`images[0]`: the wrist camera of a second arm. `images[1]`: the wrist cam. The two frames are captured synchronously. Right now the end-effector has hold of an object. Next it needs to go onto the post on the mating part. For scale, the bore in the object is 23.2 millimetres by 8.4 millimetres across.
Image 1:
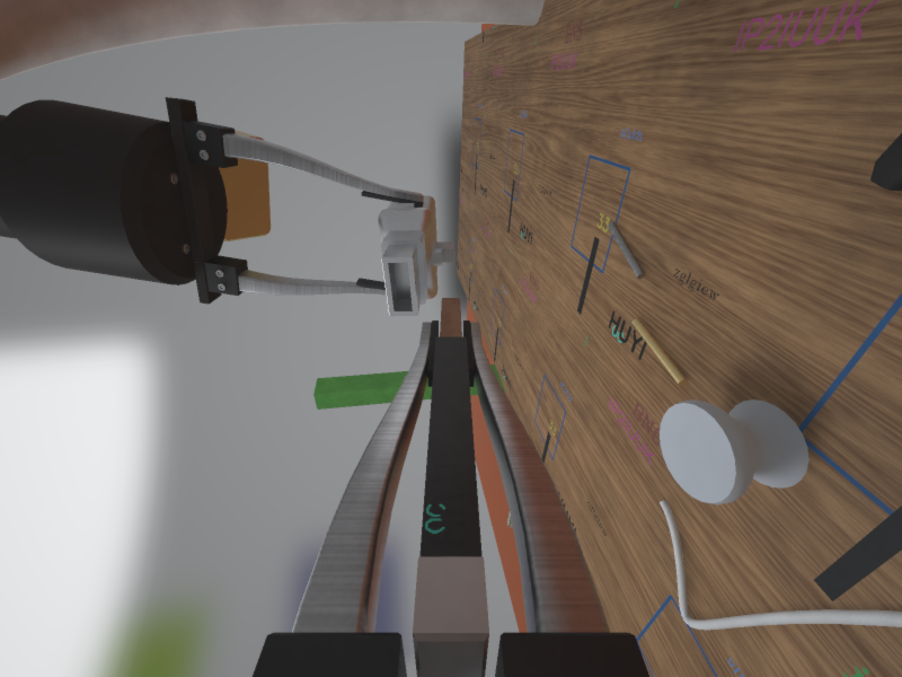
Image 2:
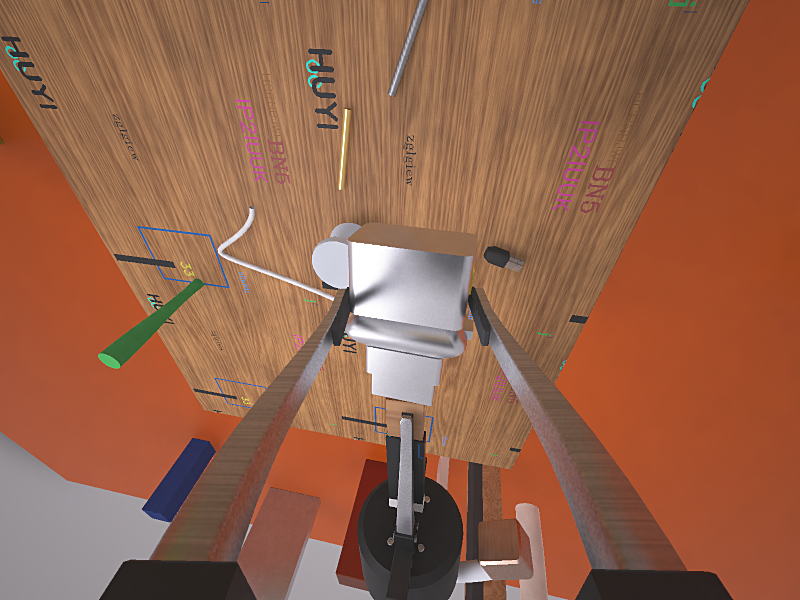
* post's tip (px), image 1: [450, 324]
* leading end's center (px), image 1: [400, 288]
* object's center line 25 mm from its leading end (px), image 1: [406, 265]
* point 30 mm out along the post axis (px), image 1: [450, 293]
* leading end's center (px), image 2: [404, 390]
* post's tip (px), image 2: [405, 397]
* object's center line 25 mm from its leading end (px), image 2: [407, 347]
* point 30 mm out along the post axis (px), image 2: [404, 355]
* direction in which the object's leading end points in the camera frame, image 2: [-0.05, 0.87, 0.49]
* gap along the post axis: 27.3 mm
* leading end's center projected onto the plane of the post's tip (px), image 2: [404, 429]
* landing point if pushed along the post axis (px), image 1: [392, 315]

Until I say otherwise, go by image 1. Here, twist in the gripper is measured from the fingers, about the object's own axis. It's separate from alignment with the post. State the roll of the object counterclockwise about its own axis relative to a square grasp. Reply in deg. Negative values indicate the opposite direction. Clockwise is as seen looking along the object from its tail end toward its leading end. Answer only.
-12

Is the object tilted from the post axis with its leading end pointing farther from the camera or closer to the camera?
farther

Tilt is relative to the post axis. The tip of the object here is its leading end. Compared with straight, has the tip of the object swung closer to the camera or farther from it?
farther
